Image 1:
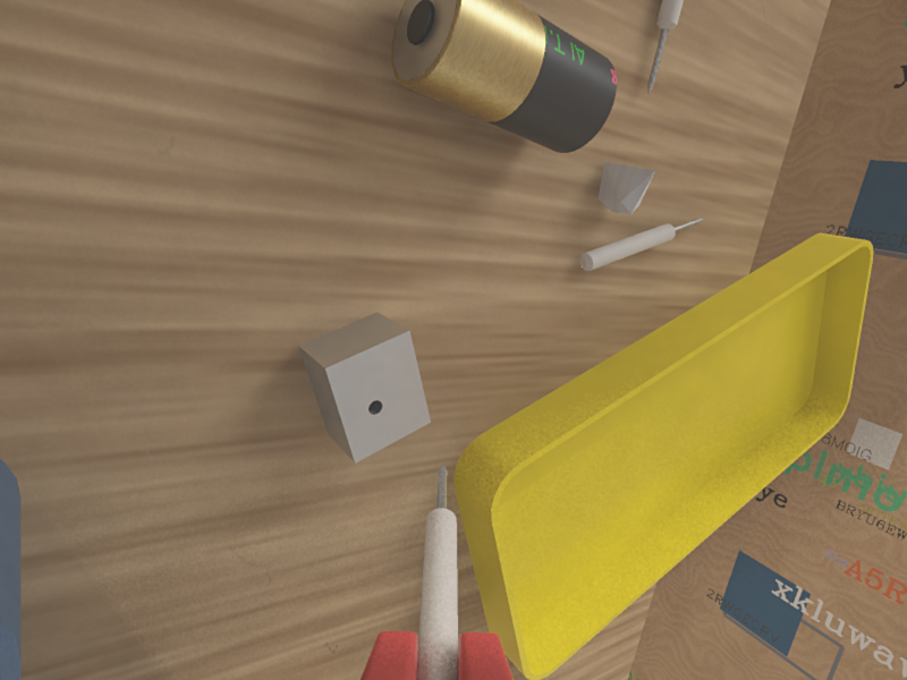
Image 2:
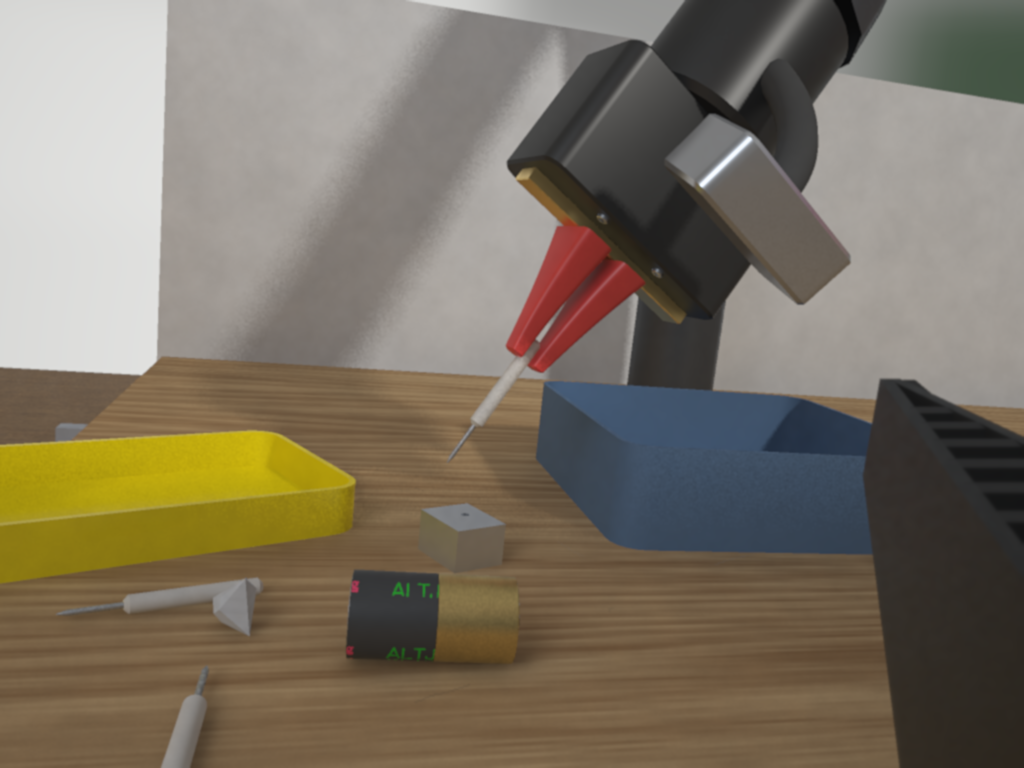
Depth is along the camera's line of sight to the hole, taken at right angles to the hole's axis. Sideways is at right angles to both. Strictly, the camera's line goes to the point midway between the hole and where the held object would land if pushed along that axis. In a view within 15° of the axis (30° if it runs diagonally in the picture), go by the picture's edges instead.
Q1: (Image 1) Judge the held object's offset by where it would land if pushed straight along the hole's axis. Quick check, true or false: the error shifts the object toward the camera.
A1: False
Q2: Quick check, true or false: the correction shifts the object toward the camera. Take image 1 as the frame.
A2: True
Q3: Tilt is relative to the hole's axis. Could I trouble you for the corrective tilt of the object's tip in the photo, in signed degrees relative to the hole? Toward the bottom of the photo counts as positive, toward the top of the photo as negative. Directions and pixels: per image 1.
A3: +25°
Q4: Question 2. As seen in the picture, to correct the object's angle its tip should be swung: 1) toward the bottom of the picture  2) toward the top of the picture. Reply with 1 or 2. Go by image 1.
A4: 1
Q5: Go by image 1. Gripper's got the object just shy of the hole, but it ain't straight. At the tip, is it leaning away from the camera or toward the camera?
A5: Away
